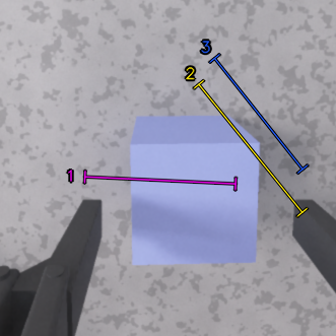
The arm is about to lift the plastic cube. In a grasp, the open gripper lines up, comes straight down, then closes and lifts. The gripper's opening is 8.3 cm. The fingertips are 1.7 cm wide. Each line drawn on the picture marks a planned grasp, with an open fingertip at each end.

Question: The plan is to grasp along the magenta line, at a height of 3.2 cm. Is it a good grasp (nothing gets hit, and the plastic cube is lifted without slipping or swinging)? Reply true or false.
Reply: false
